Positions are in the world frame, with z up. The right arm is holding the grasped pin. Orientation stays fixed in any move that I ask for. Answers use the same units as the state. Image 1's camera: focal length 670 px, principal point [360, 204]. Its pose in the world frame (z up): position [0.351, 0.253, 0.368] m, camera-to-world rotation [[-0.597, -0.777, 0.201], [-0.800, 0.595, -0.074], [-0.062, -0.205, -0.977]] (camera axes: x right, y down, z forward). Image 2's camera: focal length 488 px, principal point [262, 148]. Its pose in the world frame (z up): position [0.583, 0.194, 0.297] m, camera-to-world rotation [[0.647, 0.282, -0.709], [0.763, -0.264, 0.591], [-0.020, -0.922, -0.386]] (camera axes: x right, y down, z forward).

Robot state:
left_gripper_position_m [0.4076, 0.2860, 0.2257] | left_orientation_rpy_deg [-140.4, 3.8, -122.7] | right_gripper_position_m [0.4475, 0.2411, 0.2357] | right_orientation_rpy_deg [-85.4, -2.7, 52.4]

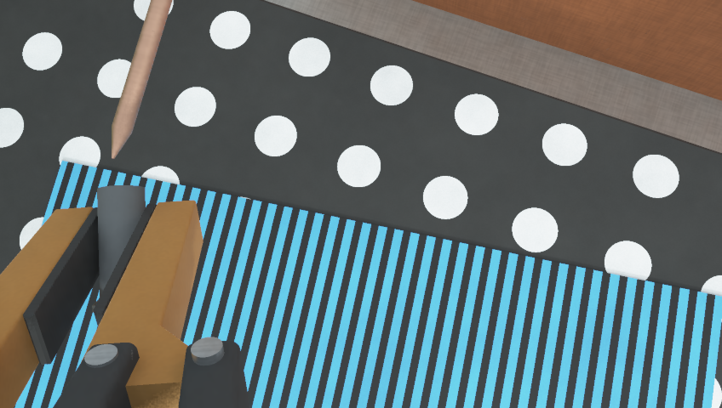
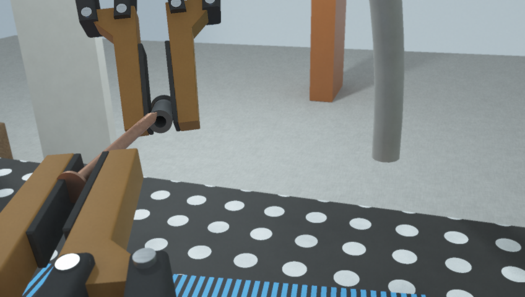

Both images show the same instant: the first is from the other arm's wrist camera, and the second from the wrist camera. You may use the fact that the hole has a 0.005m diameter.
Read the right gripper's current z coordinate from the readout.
0.2357 m
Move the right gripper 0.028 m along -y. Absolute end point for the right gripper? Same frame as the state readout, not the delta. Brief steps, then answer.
Now at [0.4475, 0.2411, 0.2357]
Move by [0.0000, -0.0280, 0.0000]
x: 0.4475 + 0.0000 = 0.4475
y: 0.2411 - 0.0280 = 0.2131
z: 0.2357 + 0.0000 = 0.2357
Final answer: [0.4475, 0.2131, 0.2357]
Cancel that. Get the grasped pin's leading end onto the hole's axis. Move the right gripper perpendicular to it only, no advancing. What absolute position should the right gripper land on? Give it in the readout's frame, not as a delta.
[0.4482, 0.2412, 0.2308]
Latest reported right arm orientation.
[-85.4, -2.7, 52.4]
